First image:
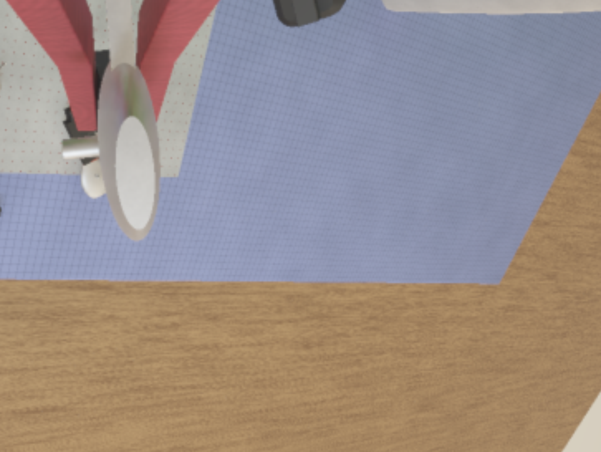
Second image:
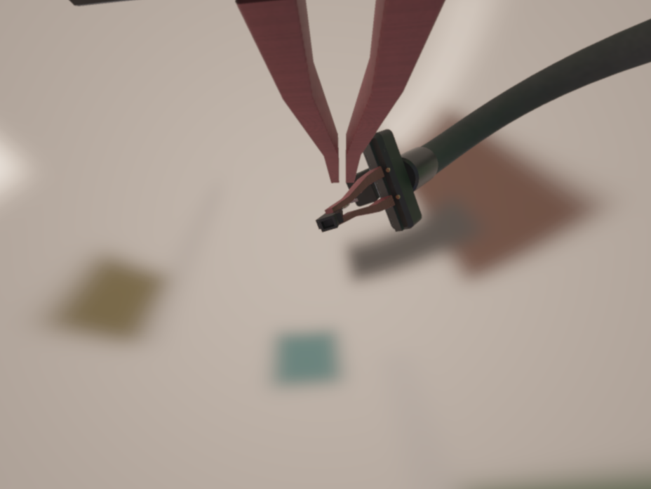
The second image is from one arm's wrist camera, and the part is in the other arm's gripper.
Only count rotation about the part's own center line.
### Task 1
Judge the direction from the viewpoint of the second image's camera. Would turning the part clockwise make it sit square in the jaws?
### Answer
no
